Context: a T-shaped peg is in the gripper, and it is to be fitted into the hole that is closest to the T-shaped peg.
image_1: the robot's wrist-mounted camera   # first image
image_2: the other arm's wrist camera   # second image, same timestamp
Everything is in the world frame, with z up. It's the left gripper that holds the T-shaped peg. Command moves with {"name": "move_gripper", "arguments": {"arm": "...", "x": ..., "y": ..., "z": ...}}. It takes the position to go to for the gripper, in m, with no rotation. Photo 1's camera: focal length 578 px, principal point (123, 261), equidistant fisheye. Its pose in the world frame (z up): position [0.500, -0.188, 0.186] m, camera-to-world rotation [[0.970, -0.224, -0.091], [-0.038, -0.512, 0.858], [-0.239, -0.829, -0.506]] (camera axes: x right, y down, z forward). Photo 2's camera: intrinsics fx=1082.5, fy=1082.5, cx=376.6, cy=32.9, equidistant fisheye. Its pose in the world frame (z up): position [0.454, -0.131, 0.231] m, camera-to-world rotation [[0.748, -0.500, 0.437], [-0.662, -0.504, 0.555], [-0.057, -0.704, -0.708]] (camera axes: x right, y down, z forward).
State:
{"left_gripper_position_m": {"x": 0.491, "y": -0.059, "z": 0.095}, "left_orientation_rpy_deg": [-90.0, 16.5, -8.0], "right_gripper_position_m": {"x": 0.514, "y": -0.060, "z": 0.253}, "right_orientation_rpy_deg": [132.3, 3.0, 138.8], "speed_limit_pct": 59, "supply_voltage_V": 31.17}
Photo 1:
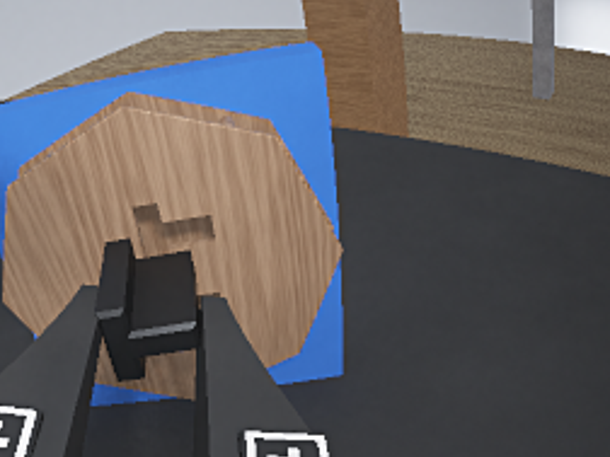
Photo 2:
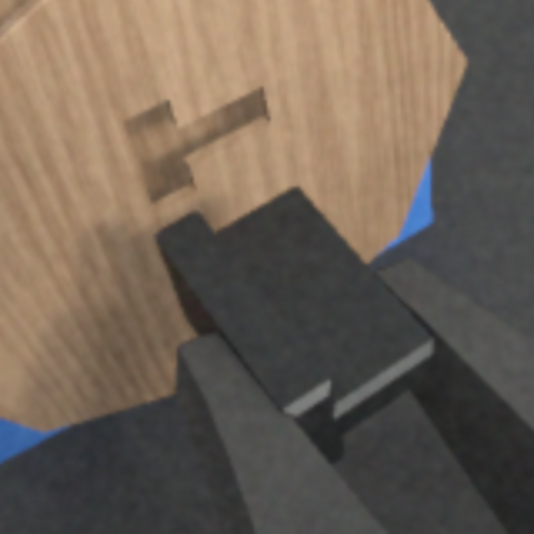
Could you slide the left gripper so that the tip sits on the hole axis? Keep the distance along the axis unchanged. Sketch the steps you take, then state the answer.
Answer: Now at {"x": 0.491, "y": -0.059, "z": 0.095}
Move by {"x": 0.006, "y": -0.001, "z": -0.002}
x: 0.491 + 0.006 = 0.497
y: -0.059 - 0.001 = -0.060
z: 0.095 - 0.002 = 0.093
Answer: {"name": "move_gripper", "arguments": {"arm": "left", "x": 0.497, "y": -0.060, "z": 0.093}}

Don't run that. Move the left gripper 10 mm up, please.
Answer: {"name": "move_gripper", "arguments": {"arm": "left", "x": 0.491, "y": -0.059, "z": 0.105}}
